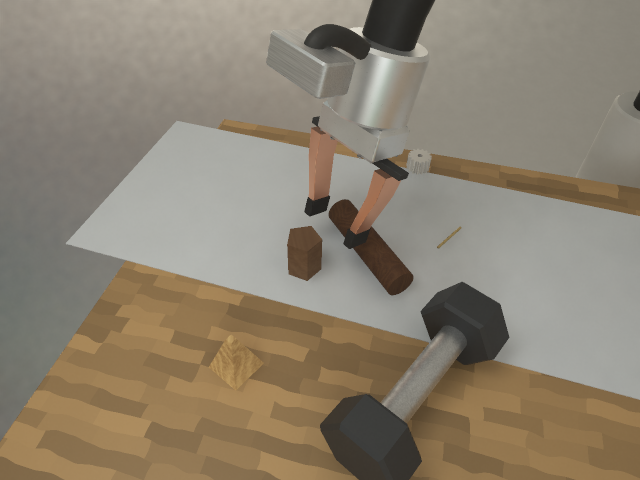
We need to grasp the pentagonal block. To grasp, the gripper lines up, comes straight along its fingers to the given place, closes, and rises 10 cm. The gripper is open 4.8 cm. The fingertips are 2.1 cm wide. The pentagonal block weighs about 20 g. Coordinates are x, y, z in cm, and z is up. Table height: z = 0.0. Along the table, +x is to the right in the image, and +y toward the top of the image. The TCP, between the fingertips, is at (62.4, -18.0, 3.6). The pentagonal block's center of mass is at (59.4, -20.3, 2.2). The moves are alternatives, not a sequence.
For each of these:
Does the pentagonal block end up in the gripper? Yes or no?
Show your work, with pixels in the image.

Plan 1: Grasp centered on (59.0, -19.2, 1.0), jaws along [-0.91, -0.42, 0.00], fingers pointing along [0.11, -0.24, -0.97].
Open fingertips: (277, 260) and (321, 246)
Their height above the table: 1.0 cm
Way in: clear.
The fingers overlap it by 3.4 cm from their tips.
Width at the pads: 2.9 cm
Once gripped, the pads press on it about 20° from head-on.
Weight: about 20 g
Center of mass: (303, 253)
The pads can hold that.
Answer: Yes

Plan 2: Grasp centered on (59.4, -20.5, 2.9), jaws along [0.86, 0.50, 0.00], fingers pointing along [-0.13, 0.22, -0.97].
Open fingertips: (280, 259) and (324, 241)
Their height above the table: 2.9 cm
Way in: clear.
The fingers overlap it by 1.8 cm from their tips.
Width at the pads: 3.1 cm
Once gripped, the pads press on it head-on.
Weight: about 20 g
Center of mass: (303, 253)
The pads can hold that.
Answer: Yes

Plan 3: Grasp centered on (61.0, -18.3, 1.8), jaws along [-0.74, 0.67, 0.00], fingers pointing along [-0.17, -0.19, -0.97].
Open fingertips: (302, 230) and (337, 253)
Their height above the table: 1.8 cm
Way in: clear.
The fingers overlap it by 0.9 cm from their tips.
They meet a corner or a slope.
That's too steep for friction to hold.
Answer: No

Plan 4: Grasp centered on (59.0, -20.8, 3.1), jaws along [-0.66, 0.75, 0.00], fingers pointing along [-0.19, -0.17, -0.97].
Open fingertips: (283, 236) and (315, 265)
Their height above the table: 3.1 cm
Way in: clear.
The fingers overlap it by 1.6 cm from their tips.
Width at the pads: 3.2 cm
Once gripped, the pads press on it head-on.
Weight: about 20 g
Center of mass: (303, 253)
The pads can hold that.
Answer: Yes

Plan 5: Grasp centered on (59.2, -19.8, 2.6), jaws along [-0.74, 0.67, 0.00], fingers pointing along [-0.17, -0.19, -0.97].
Open fingertips: (283, 234) and (319, 259)
Their height above the table: 2.6 cm
Way in: clear.
The fingers overlap it by 2.1 cm from their tips.
Width at the pads: 3.1 cm
Once gripped, the pads press on it head-on.
Weight: about 20 g
Center of mass: (303, 253)
The pads can hold that.
Answer: Yes

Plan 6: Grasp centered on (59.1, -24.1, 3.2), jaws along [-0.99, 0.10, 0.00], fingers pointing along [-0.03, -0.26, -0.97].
Open fingertips: (273, 274) and (325, 279)
Their height above the table: 3.2 cm
Way in: clear.
Between the pads: nothing. They close 0.7 cm to the side of it.
Answer: No
